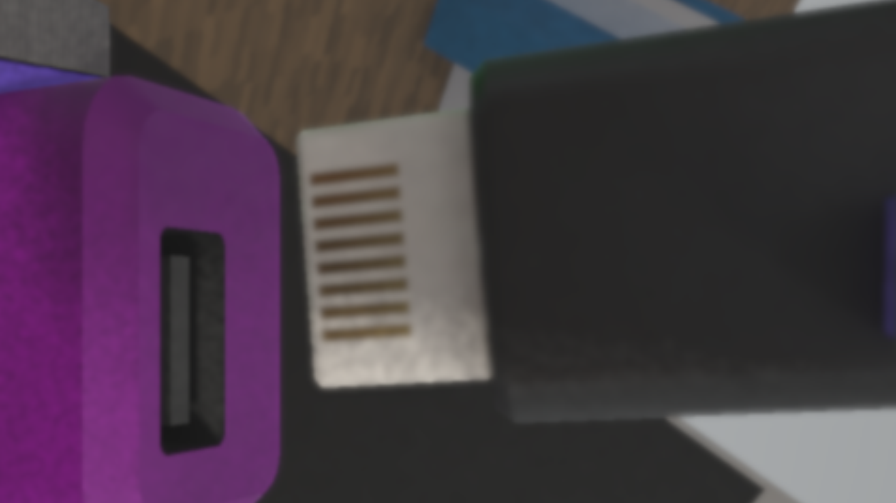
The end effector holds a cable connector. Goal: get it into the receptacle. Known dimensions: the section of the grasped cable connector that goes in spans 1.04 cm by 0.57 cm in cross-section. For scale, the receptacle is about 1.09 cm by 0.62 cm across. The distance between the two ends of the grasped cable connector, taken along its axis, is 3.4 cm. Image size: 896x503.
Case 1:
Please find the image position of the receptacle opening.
(193, 340)

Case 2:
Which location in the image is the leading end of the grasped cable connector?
(320, 260)

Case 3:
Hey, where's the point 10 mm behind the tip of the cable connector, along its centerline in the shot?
(571, 237)

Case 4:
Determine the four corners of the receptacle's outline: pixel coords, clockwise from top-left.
(159, 225), (225, 233), (225, 445), (159, 457)

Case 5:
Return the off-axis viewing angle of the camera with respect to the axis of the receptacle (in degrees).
58

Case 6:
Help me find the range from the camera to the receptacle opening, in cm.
5.5 cm

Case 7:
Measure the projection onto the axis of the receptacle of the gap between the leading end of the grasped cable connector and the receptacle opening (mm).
8.4

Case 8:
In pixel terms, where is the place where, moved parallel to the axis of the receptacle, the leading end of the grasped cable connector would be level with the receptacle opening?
(154, 265)

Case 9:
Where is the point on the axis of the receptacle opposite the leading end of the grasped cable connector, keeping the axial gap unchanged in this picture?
(353, 342)

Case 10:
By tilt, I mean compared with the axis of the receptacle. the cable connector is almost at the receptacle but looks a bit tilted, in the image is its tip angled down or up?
its tip is angled down.

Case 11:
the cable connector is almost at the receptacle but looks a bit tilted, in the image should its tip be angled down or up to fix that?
its tip should be angled up.

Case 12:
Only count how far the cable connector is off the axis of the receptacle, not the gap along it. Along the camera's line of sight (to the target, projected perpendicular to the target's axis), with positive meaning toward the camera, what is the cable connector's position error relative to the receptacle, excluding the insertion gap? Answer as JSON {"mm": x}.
{"mm": 3.4}

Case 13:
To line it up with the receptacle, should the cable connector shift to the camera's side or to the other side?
the other side

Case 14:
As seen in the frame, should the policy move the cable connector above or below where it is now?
Below

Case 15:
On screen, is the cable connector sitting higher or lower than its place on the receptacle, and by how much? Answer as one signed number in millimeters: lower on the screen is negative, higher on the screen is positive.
+3.6 mm

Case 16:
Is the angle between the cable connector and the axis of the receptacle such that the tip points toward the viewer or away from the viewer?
toward

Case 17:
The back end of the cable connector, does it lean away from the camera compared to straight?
Yes

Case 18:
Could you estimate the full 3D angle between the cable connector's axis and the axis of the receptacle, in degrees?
13
